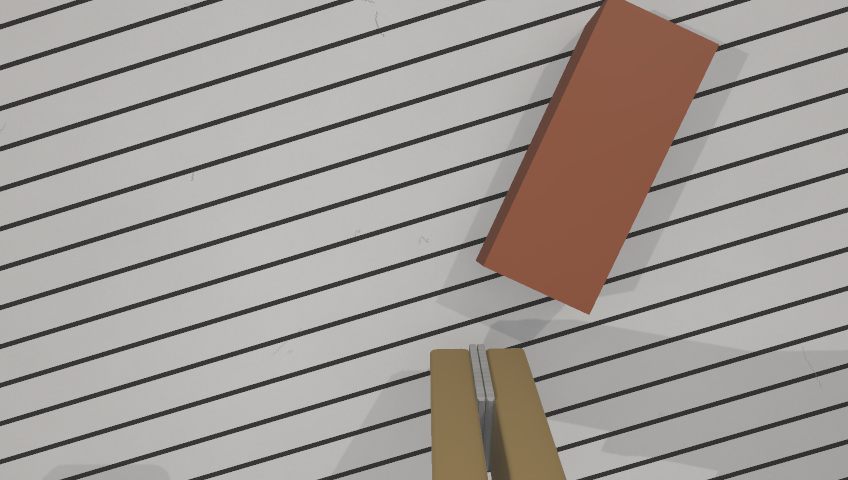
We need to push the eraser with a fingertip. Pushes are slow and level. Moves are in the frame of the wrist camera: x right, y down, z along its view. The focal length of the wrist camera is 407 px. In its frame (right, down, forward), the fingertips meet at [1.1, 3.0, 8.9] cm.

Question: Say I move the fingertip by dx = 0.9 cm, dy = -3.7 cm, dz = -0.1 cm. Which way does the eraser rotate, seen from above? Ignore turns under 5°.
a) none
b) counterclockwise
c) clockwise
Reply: c

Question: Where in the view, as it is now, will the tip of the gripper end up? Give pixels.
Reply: [517, 207]

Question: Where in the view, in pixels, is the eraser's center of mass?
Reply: [587, 161]

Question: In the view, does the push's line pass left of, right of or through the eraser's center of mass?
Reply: Left of it
